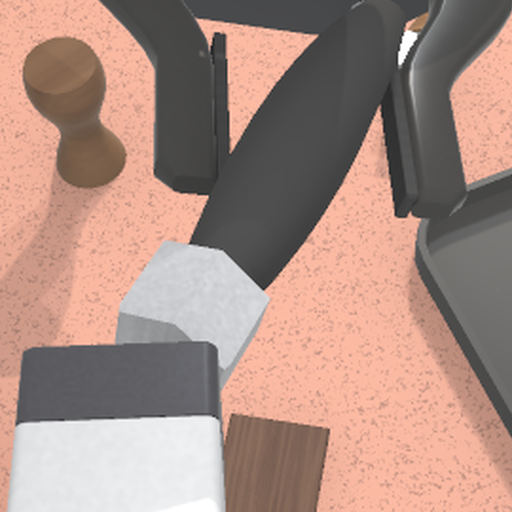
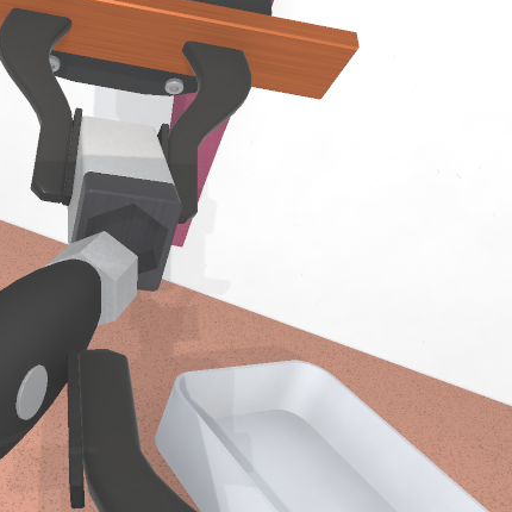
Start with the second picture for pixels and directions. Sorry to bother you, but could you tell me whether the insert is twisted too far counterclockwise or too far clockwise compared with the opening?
Counterclockwise
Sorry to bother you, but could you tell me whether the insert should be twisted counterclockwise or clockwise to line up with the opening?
Clockwise
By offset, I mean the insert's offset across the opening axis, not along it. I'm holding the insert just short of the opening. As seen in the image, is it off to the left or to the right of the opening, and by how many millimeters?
To the left, 3.7 mm
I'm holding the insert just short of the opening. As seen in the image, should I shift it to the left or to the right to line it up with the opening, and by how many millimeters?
To the right, 3.7 mm
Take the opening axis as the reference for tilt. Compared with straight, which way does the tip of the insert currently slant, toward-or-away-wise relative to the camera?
Away from the camera
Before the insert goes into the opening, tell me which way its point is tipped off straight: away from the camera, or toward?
Away
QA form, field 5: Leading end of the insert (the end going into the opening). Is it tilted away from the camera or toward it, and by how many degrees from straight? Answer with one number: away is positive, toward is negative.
10°
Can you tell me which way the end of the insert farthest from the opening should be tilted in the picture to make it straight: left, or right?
Right
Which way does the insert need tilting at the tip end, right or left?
Left
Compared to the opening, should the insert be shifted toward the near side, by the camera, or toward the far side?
Toward the near side, 0.7 mm.
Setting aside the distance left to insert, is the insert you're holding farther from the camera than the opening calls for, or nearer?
Farther
